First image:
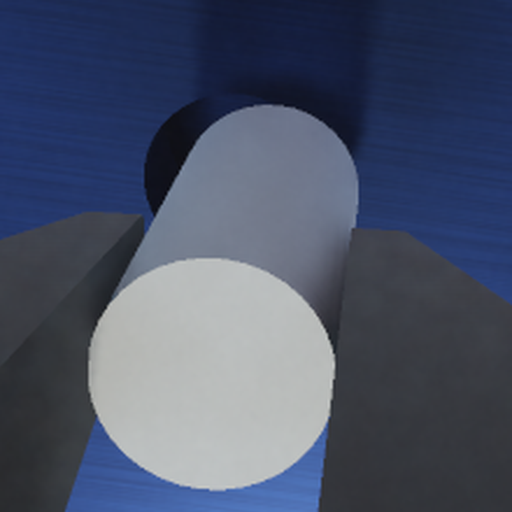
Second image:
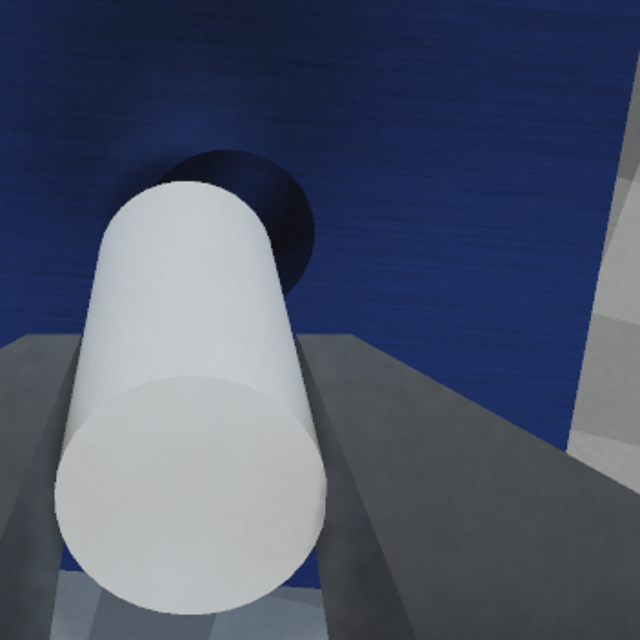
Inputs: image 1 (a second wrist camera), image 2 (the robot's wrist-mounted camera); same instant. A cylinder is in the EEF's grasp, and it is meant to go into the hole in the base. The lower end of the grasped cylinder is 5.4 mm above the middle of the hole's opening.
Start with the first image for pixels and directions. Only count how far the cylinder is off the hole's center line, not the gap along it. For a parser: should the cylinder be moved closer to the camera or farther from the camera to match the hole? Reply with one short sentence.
It should be moved farther from the camera.
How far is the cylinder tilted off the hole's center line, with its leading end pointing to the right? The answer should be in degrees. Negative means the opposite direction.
1
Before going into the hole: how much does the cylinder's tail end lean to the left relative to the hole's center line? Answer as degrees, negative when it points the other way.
1
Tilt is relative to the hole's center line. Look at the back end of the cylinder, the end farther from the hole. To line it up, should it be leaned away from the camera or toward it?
Away
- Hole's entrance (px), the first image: (233, 180)
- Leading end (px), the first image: (270, 190)
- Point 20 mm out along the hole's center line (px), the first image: (205, 261)
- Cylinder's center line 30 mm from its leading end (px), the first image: (229, 320)
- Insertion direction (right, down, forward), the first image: [0.02, -0.25, 0.97]
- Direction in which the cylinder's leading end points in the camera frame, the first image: [0.03, -0.21, 0.98]
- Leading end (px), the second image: (185, 264)
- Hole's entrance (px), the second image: (226, 234)
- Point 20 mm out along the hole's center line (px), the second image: (235, 309)
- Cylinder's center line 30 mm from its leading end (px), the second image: (189, 423)
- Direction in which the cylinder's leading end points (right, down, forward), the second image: [-0.01, -0.27, 0.96]
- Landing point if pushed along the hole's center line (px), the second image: (185, 246)
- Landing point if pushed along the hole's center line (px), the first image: (275, 171)
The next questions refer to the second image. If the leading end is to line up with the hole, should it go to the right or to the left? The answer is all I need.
Right
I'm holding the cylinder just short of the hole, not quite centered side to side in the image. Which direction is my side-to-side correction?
Rightward.
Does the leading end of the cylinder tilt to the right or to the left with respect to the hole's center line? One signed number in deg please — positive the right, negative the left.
-1
